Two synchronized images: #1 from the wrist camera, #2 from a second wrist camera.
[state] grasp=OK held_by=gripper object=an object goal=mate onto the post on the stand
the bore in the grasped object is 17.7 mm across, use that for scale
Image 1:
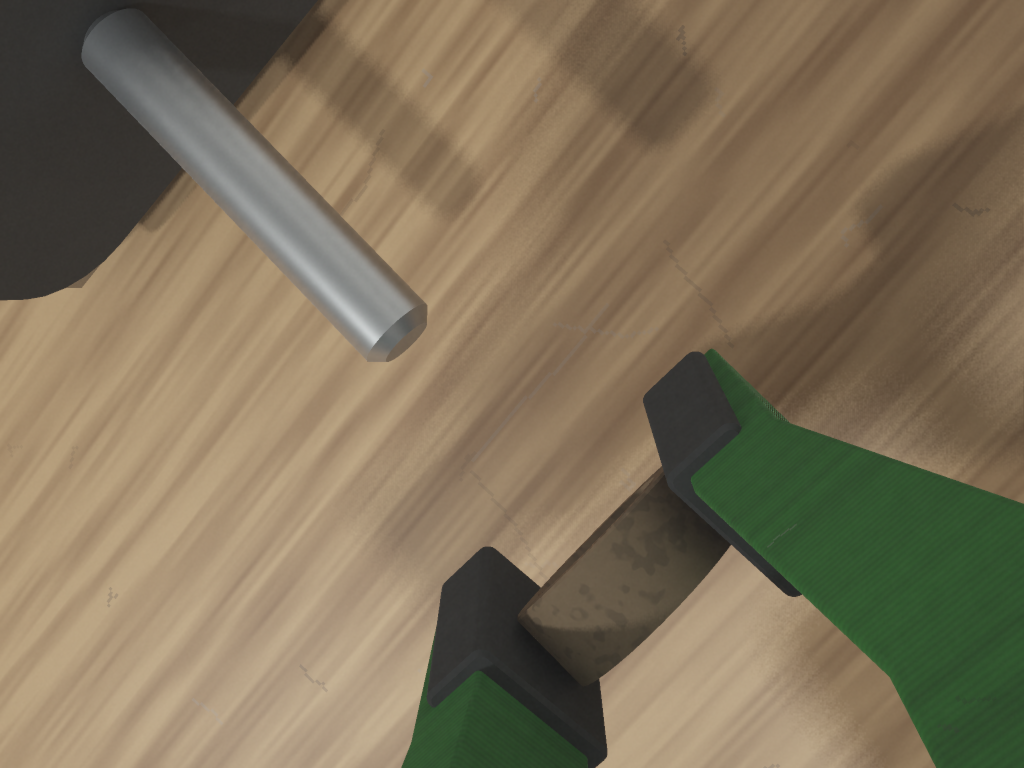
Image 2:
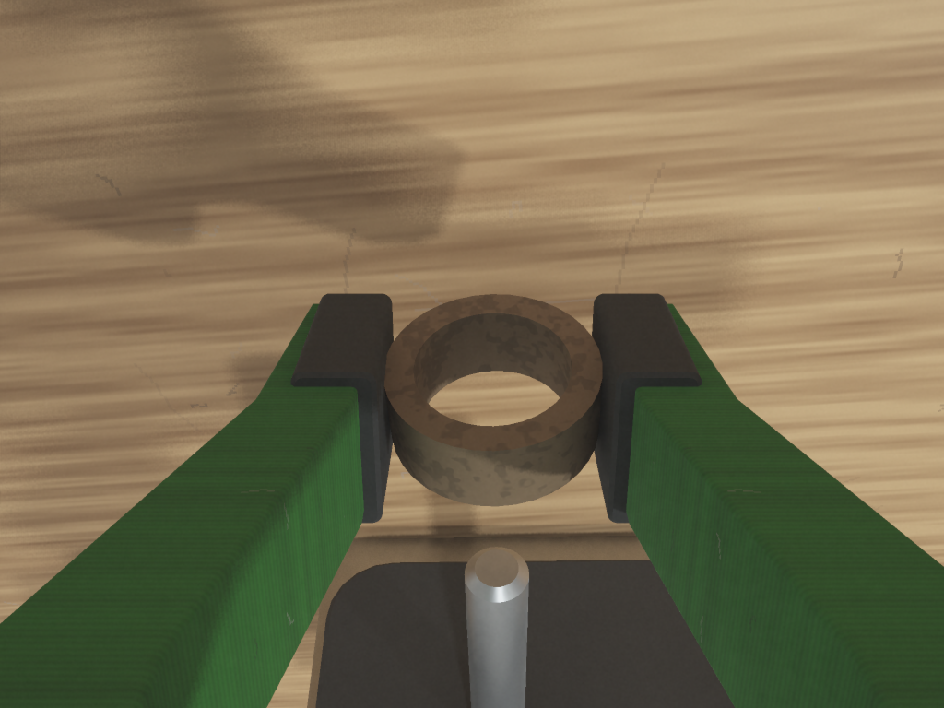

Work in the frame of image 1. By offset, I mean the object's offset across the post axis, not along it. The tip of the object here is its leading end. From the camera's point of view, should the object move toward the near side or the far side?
Toward the near side.
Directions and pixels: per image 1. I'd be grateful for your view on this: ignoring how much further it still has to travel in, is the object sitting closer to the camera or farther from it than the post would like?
farther
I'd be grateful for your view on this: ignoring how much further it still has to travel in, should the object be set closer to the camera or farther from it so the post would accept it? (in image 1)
closer
